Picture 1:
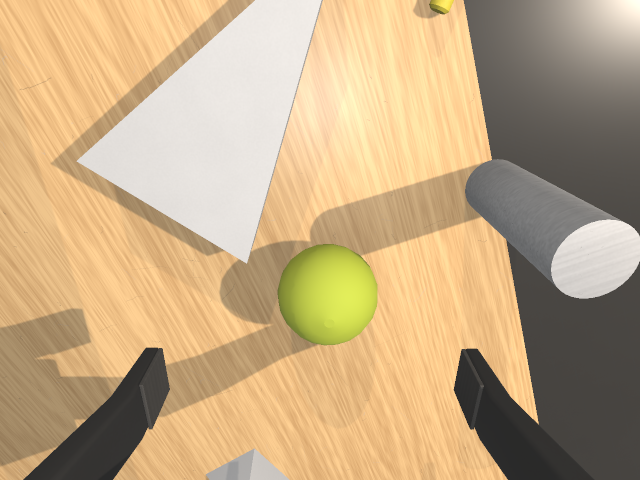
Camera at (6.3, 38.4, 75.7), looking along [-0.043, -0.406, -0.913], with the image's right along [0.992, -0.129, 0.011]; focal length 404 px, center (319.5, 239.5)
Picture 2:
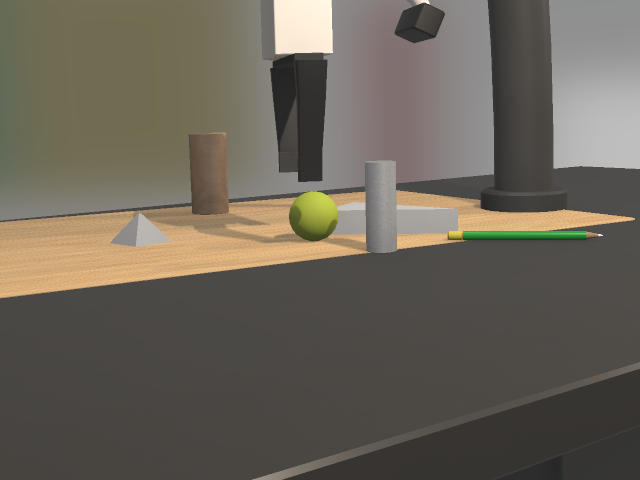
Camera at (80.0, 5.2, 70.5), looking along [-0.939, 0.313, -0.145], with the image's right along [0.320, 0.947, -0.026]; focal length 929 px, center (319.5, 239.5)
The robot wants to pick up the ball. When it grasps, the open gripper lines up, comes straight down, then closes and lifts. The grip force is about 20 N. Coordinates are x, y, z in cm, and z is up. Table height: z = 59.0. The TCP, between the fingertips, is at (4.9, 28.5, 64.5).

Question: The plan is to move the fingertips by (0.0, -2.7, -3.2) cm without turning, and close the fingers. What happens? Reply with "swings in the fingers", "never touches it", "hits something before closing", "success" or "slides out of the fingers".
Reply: never touches it

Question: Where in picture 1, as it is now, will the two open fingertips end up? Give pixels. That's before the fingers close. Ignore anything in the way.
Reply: (206, 366) and (433, 366)
